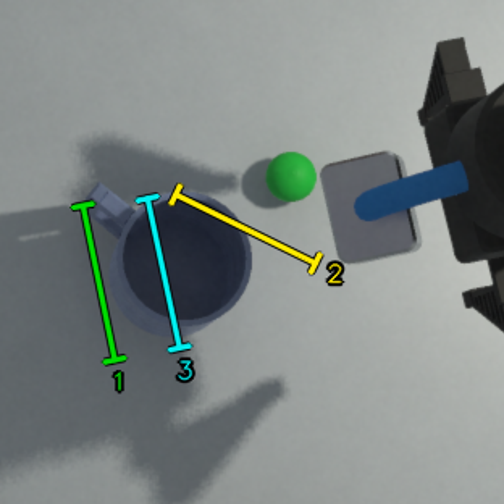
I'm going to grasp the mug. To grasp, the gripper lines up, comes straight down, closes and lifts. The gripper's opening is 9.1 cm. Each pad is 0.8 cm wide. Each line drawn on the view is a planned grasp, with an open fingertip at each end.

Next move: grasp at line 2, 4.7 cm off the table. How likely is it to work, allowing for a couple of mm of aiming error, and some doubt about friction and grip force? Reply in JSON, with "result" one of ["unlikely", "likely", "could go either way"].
{"result": "unlikely"}
